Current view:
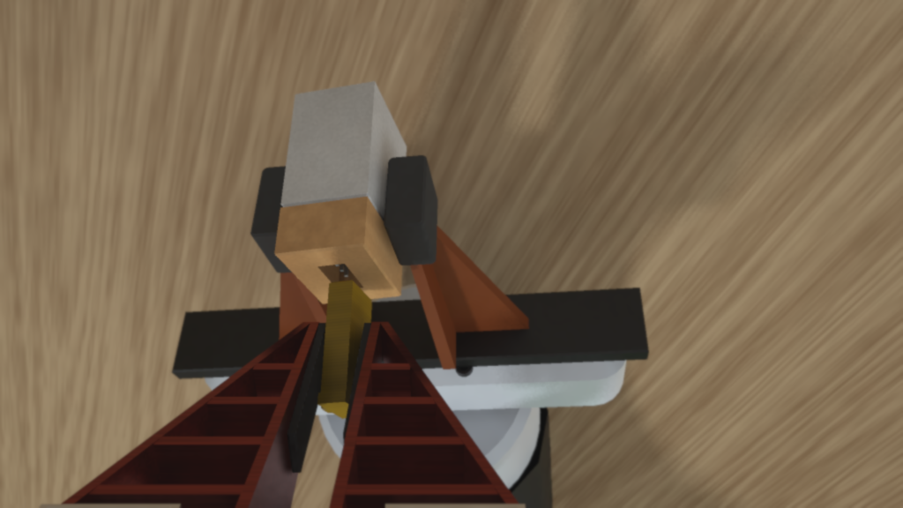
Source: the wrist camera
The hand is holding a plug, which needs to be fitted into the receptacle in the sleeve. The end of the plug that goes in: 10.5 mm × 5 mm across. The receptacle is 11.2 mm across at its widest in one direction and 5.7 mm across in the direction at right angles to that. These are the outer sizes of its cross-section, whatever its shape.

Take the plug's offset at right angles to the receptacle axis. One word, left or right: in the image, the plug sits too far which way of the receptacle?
right
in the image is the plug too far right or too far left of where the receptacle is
too far right
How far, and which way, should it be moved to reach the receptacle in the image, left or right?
2 mm left
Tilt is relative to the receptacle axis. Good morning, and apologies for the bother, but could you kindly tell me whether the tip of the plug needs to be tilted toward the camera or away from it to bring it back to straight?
Away
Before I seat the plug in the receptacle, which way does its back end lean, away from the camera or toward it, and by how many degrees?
Away from the camera, by 2 degrees.
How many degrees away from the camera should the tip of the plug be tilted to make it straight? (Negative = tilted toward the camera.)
2°
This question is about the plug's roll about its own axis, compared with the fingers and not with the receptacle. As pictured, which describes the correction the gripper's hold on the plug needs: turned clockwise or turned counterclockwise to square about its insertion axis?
It needs to be turned clockwise.
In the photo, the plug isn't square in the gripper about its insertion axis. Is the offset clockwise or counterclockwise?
Counterclockwise
